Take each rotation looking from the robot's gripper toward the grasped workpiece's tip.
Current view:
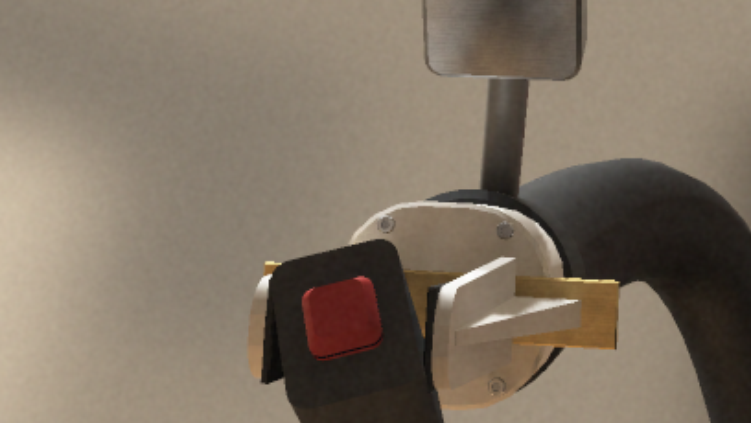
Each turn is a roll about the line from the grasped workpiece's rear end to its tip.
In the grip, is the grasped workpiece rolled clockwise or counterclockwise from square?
clockwise
